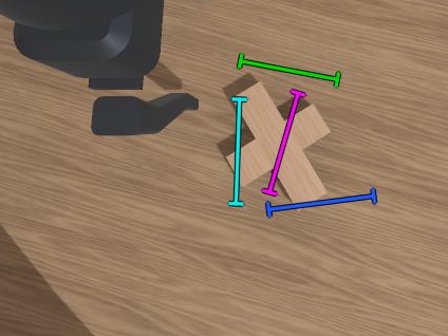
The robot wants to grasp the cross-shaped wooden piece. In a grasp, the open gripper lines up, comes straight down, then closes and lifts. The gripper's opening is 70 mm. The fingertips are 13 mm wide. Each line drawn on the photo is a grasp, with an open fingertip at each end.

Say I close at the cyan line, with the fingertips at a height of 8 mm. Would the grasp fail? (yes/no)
yes
